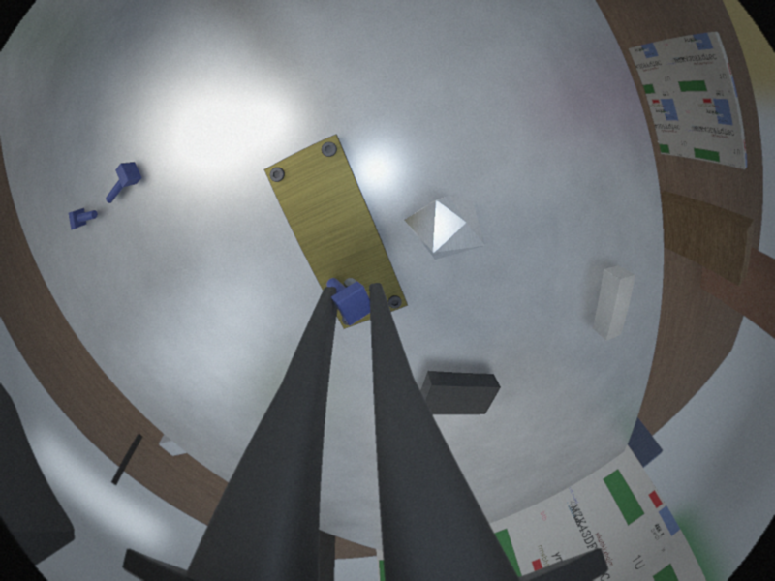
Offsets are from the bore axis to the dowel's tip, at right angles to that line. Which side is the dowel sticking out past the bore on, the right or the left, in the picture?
left

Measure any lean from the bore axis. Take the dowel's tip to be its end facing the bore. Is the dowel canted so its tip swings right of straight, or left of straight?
Left

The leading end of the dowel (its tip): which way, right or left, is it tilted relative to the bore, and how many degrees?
Left, 24°

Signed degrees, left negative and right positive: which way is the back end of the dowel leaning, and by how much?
+24°

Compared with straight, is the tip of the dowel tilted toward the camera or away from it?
The tip is tilted 9° away from the camera.

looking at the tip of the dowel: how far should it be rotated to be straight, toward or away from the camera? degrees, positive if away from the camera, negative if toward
-9°

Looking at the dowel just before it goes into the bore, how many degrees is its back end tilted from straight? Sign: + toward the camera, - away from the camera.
+9°
